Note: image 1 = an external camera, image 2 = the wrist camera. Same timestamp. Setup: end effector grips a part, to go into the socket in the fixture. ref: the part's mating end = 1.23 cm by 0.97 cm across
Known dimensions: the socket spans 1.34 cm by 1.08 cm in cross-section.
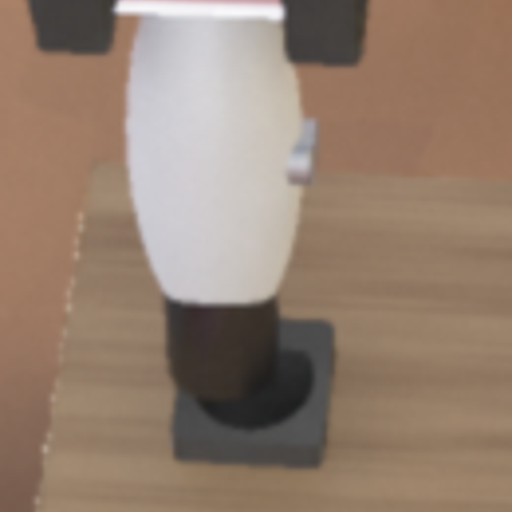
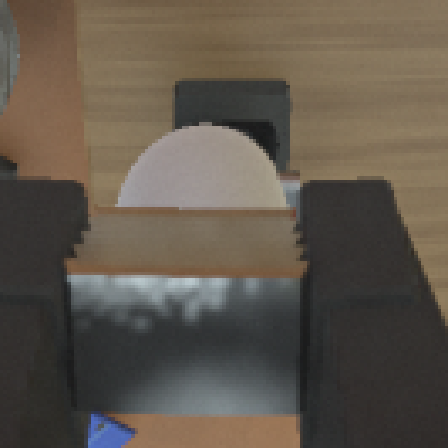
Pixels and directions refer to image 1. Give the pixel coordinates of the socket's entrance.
[252, 378]

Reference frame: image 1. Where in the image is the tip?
[223, 369]

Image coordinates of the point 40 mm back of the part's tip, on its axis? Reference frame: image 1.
[211, 56]

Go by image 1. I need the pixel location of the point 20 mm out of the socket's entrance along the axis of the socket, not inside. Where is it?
[242, 270]

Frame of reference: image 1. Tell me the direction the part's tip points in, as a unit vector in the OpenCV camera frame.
[0.01, 0.87, 0.49]

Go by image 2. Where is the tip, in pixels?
[210, 150]

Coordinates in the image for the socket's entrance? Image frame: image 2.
[232, 145]

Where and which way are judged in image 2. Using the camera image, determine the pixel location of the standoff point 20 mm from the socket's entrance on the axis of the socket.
[233, 232]

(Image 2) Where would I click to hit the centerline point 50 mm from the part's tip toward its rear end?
[194, 277]

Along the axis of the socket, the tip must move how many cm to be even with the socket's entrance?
0.14 cm

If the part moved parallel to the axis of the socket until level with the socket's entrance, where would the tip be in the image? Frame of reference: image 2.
[210, 145]

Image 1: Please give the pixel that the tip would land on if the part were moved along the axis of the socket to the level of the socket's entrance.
[224, 376]

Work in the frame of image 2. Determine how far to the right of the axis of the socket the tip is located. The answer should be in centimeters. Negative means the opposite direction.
-0.31

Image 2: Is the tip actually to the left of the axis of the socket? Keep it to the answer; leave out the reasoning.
yes

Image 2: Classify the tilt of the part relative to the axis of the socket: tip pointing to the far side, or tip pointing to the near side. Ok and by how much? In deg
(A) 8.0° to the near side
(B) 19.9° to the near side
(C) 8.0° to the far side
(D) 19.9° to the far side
D

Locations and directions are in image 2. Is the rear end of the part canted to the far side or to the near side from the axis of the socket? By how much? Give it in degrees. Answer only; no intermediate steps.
near side, 19.9°

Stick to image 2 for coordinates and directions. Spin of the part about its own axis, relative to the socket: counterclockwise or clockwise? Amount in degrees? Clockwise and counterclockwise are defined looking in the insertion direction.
0.0°
